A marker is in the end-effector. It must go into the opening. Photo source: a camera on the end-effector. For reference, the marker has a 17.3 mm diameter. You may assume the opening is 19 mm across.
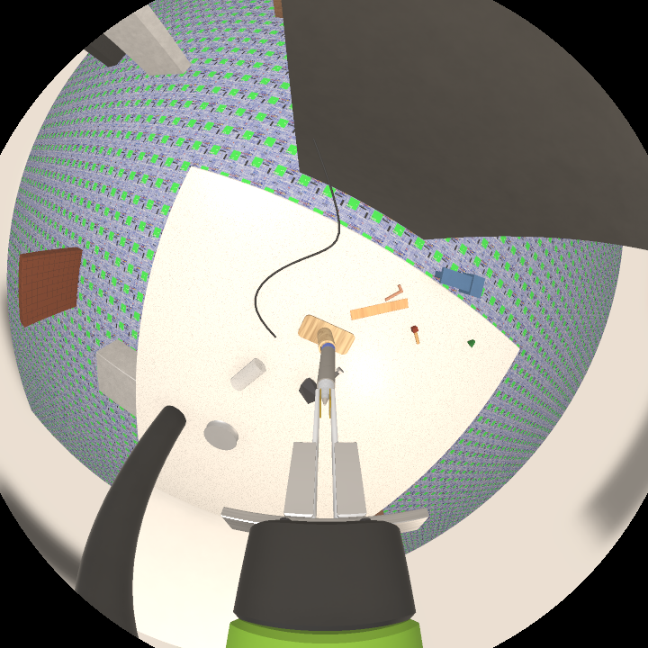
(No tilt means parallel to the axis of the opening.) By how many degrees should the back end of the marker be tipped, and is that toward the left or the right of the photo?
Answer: 6°, toward the right.
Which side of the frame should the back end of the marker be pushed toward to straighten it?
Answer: Right
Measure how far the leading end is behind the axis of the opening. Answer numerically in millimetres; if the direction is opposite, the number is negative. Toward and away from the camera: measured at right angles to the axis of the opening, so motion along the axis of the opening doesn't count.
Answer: -8.9
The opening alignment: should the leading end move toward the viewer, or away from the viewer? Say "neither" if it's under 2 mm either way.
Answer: Away
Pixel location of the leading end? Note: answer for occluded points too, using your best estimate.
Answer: (328, 348)
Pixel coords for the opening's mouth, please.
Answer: (327, 348)
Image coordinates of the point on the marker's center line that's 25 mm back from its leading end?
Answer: (327, 357)
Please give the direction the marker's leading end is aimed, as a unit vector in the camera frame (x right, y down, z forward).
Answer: [0.04, -0.29, 0.95]
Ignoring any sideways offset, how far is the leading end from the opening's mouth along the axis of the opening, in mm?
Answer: Can't tell exactly at this size: roughly 6 to 38 mm. A closer look would settle it.
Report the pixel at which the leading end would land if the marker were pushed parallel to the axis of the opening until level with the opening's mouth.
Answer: (327, 342)
